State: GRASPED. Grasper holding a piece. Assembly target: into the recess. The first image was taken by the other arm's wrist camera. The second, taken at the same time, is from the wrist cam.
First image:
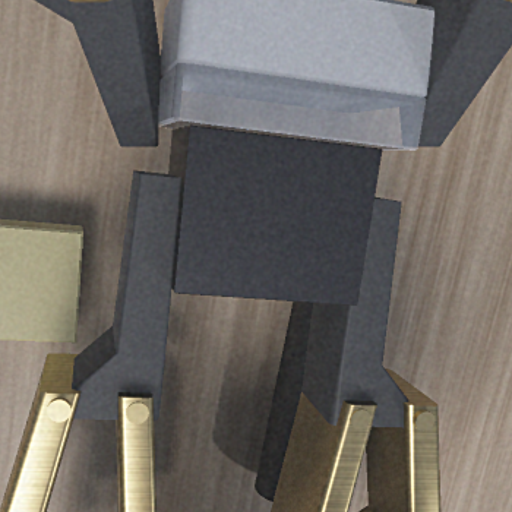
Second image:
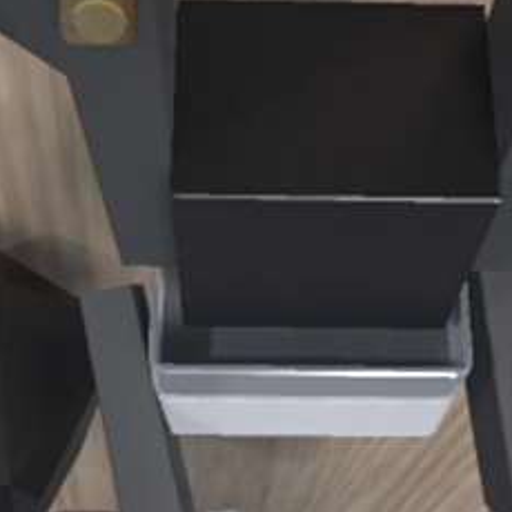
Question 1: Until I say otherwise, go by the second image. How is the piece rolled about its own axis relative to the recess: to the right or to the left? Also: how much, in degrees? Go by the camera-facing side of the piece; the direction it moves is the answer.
0 degrees

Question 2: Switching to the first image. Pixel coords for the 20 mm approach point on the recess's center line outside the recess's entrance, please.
[263, 236]

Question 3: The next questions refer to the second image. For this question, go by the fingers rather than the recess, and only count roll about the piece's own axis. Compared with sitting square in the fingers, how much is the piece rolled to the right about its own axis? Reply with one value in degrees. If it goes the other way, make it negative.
0

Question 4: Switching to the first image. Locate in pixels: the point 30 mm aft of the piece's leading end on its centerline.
[252, 282]

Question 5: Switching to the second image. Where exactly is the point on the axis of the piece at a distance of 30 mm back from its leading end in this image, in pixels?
[333, 100]

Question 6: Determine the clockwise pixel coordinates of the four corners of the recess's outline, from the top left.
[163, 158], [451, 162], [465, 367], [156, 364]

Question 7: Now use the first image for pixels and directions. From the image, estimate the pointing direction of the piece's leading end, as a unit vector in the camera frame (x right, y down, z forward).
[0.11, -0.97, -0.23]

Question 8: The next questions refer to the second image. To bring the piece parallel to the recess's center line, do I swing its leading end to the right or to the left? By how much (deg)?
0 degrees

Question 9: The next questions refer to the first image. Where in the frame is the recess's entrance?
[275, 137]

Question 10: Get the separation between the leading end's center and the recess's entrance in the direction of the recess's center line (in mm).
0 mm

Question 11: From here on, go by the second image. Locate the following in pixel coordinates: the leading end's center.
[311, 243]

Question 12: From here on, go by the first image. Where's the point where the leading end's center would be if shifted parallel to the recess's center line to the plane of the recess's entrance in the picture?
[270, 137]

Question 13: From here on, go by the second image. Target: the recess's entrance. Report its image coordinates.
[309, 259]

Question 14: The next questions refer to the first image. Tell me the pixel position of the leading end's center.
[270, 138]

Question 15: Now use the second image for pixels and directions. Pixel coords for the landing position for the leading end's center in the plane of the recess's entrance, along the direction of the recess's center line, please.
[311, 244]

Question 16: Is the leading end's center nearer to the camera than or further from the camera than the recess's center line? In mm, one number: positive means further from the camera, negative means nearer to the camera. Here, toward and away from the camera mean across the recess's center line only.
3

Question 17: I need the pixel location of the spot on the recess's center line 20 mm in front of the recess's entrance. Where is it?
[322, 174]
